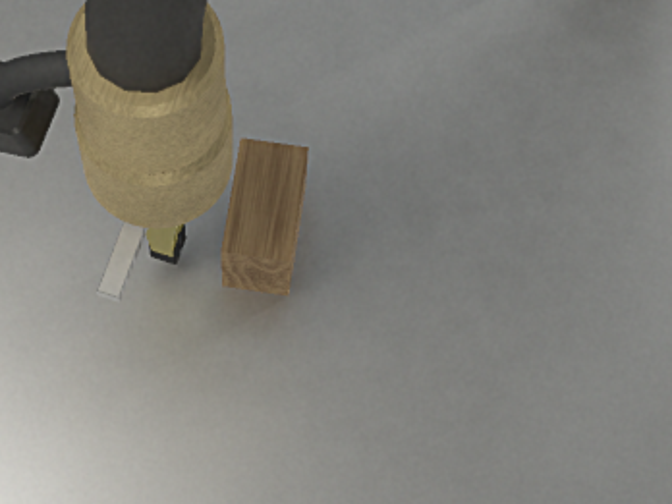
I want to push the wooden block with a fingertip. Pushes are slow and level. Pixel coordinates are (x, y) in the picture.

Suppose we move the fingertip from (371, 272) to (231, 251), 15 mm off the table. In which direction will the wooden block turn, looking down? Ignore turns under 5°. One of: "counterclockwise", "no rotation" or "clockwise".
clockwise
